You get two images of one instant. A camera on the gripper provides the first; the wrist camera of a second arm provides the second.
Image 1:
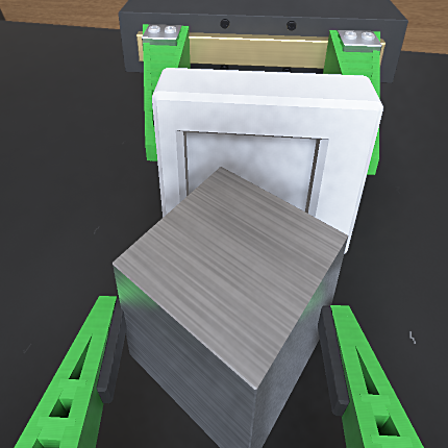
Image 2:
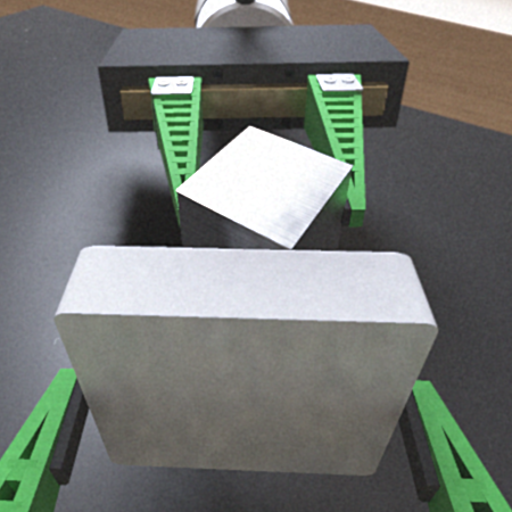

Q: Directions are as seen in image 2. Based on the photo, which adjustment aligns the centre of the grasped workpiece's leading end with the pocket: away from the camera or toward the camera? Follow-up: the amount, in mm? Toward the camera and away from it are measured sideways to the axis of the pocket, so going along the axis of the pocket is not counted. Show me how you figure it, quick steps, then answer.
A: Image 2: leading end at (229, 263), pocket at (255, 341)
Image 1: leading end at (273, 244), pocket at (247, 189)
Let g be the gap along the axis, d the offset away from image 2's camera, and s the offset to the right in image 2
s ≈ -7.1 mm
In image 2 it looks 19.7 mm out along the axis: 0.87 g - 0.5 d - 0.02 s = 19.7
In image 1 it looks 14.0 mm out along the axis: 0.71 g + 0.7 d - 0.02 s = 14.0
Solving: g = 21.4 mm, d = -1.9 mm
Answer: 1.9 mm away
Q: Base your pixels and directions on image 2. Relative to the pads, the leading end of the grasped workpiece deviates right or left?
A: Left
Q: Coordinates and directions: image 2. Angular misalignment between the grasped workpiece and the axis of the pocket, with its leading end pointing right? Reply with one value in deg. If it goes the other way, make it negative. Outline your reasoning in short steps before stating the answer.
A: Leading end at (229, 263)
30 mm back along its center line: (282, 201)
If it were straight, that would be at (232, 190)
The difference has a component of 49.7 px right
At about 3.01 px/mm, that's 49.7 / 3.01 = 16.5 mm
Its back end leans asin(16.5 / 30) = 33° that way, so its leading end points left
Answer: -33
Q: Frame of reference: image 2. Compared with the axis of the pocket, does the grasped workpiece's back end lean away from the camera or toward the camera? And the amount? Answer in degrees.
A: 0 degrees
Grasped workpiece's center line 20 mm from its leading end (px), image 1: (230, 301)
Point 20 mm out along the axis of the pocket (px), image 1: (247, 243)
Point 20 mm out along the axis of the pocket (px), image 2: (254, 272)
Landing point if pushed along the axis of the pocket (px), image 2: (226, 336)
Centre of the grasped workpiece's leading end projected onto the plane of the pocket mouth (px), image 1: (270, 186)
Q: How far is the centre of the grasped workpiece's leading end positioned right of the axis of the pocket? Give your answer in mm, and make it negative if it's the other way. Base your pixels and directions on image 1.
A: +7.2
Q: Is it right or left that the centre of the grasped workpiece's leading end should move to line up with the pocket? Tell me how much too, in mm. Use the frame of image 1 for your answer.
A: 7.2 mm left
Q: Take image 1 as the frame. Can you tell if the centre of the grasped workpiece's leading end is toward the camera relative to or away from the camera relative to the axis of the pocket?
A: Toward
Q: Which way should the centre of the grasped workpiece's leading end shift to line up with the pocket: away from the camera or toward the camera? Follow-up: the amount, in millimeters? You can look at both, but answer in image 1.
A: 1.5 mm away
